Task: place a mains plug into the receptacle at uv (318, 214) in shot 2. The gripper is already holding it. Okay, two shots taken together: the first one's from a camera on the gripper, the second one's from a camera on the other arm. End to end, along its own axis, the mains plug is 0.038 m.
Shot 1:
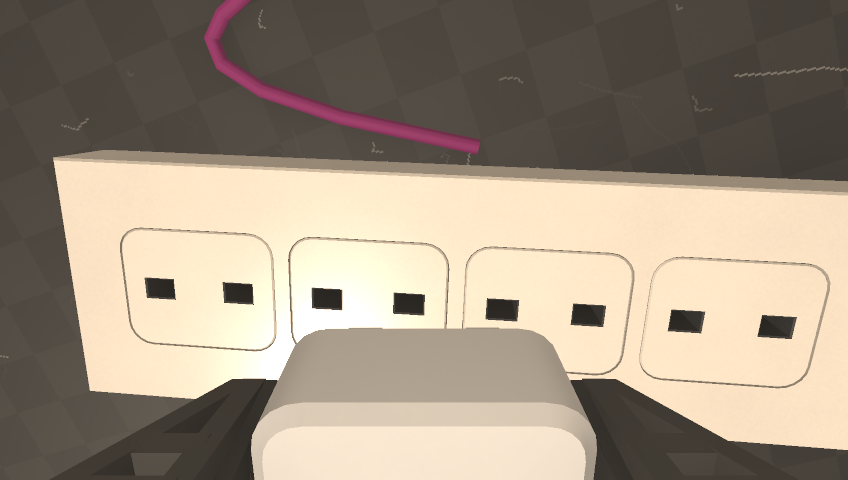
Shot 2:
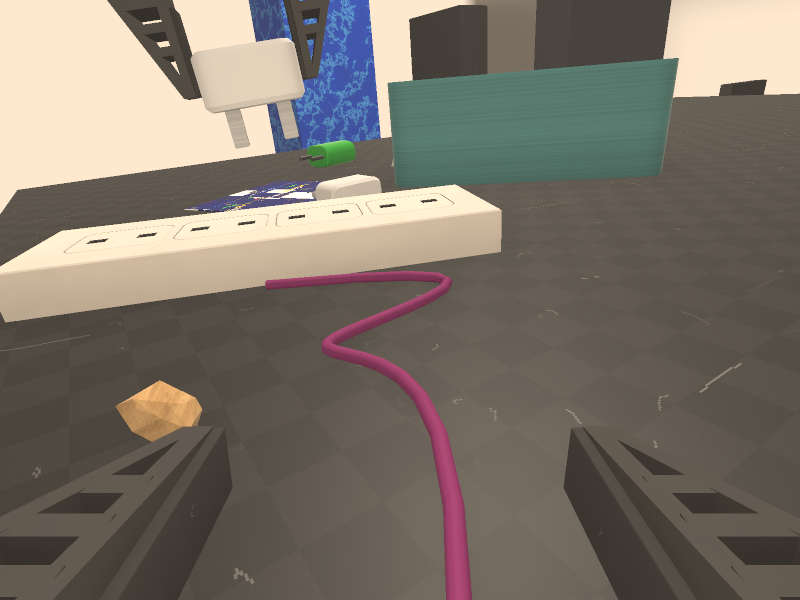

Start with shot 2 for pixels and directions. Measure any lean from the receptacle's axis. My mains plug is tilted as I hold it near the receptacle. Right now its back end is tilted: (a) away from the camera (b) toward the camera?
a

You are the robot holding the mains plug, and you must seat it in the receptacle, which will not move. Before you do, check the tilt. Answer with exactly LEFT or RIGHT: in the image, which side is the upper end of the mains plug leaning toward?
LEFT

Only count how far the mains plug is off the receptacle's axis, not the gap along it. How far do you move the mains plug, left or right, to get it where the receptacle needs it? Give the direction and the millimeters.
18.1 mm right

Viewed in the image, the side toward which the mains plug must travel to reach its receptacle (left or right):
Right

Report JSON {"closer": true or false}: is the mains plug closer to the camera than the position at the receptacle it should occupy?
{"closer": true}

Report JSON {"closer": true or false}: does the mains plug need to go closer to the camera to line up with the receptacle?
{"closer": false}
